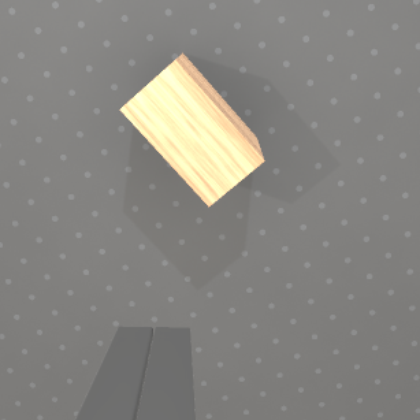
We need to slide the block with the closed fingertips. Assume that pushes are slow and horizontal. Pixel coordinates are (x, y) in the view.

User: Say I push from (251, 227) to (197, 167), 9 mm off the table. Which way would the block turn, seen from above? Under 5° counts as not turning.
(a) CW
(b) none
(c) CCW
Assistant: a
